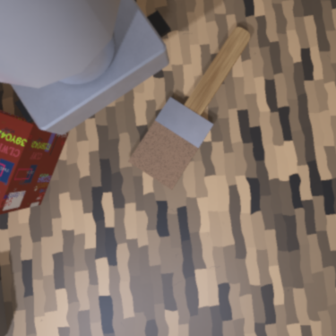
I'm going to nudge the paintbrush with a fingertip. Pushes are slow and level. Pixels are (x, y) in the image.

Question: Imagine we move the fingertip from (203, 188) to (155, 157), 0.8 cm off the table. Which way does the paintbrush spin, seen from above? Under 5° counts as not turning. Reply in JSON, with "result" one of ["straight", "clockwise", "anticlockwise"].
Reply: {"result": "clockwise"}
